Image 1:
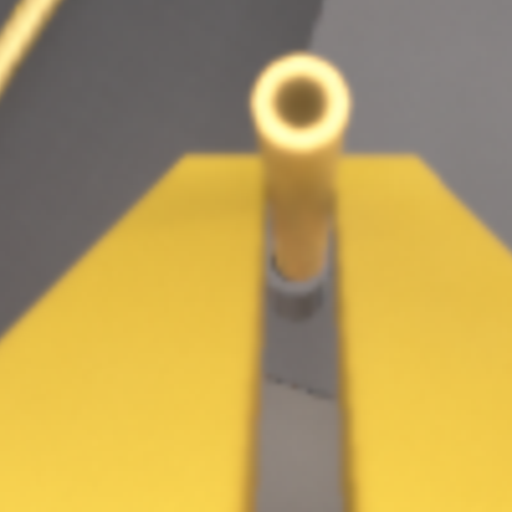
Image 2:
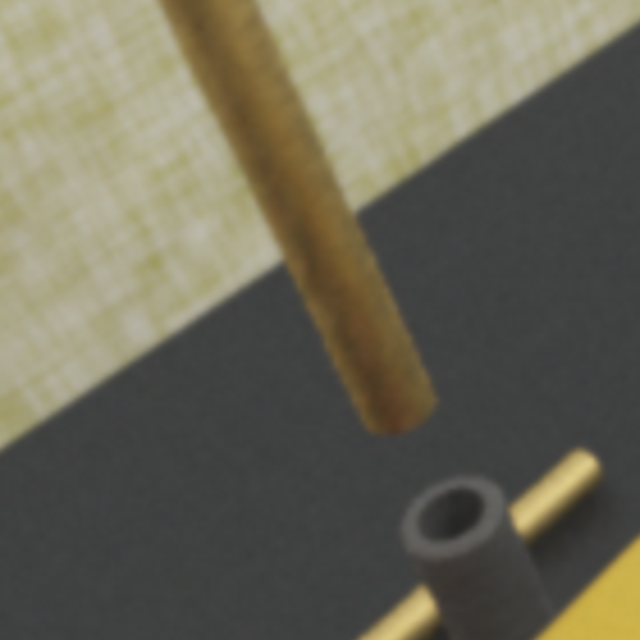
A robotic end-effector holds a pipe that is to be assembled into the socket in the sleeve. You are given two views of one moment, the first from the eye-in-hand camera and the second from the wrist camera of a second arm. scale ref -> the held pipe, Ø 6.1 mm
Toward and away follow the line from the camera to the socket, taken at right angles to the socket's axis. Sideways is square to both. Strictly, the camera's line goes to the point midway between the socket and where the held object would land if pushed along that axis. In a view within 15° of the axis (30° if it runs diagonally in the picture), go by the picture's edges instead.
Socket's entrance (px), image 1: (295, 257)
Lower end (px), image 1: (300, 256)
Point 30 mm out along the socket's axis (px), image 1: (294, 236)
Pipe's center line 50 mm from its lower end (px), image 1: (300, 212)
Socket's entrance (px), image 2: (451, 514)
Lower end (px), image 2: (400, 408)
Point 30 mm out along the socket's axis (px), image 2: (337, 273)
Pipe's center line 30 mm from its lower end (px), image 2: (271, 135)
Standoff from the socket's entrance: 15.1 mm
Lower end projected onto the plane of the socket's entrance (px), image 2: (454, 523)
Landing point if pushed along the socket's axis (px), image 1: (300, 265)
